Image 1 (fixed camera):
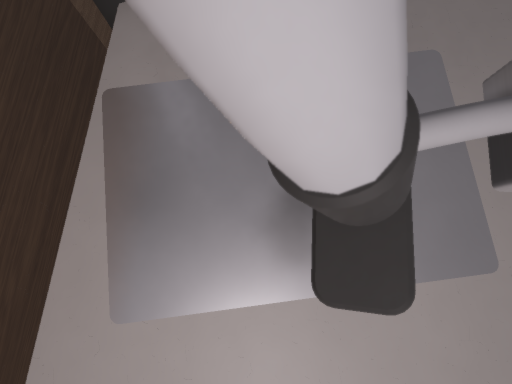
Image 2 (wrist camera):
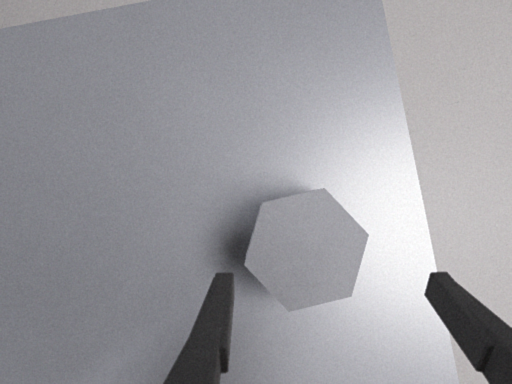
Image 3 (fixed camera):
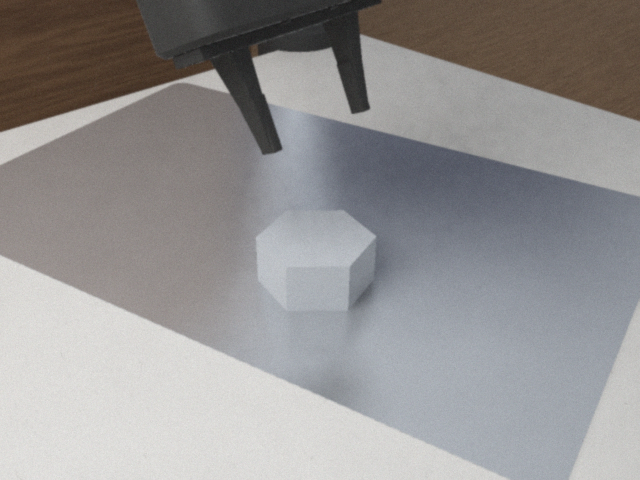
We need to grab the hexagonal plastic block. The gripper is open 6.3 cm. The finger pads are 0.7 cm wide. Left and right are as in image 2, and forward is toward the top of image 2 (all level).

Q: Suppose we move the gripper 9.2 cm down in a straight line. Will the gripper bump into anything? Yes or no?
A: Yes
